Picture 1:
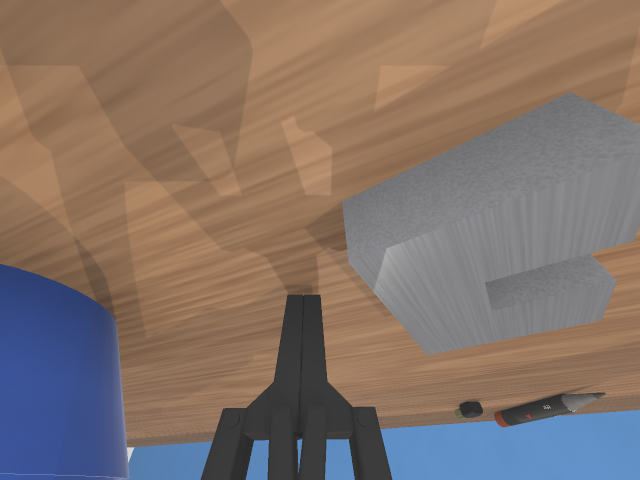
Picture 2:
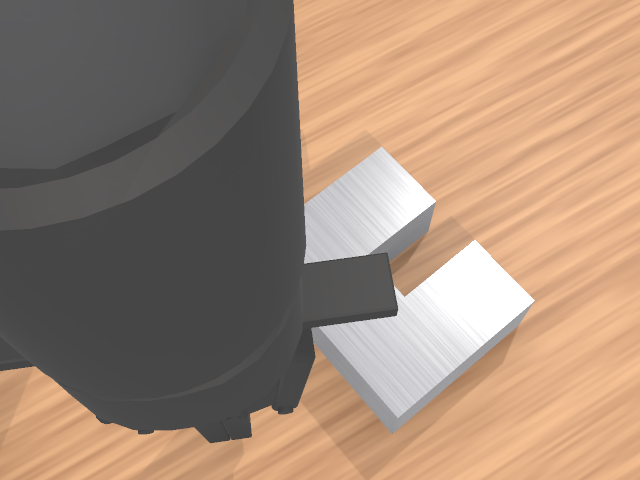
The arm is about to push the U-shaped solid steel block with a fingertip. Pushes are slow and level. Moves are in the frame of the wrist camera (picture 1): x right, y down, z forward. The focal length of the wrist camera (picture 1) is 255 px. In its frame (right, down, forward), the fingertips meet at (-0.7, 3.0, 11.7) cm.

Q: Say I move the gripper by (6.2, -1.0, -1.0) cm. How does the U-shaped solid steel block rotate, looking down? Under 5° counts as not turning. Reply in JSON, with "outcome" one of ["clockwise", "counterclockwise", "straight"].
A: {"outcome": "counterclockwise"}
